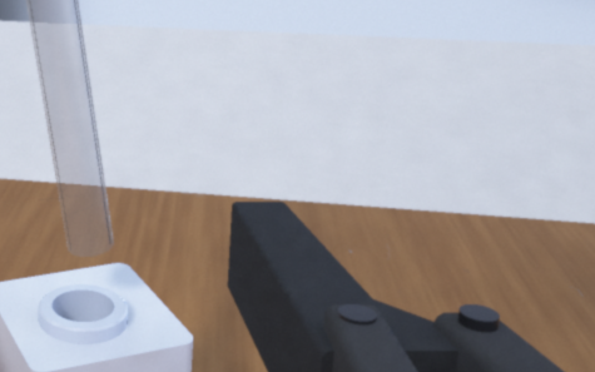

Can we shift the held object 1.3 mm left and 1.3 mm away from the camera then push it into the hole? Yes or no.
No. That move goes the wrong way. Swing the held object's back end 9° right and 3° away from the camera, pivoting on its tip. Shift the held object 1.3 mm left and 1.3 mm towards the camera. Then slide it straight in.
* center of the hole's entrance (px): (83, 305)
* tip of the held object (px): (90, 244)
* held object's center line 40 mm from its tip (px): (60, 51)
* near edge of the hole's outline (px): (82, 322)
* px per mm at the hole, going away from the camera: 2.6

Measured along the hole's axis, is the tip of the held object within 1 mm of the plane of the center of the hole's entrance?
no
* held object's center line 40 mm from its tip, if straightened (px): (94, 46)
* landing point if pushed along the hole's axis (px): (89, 302)
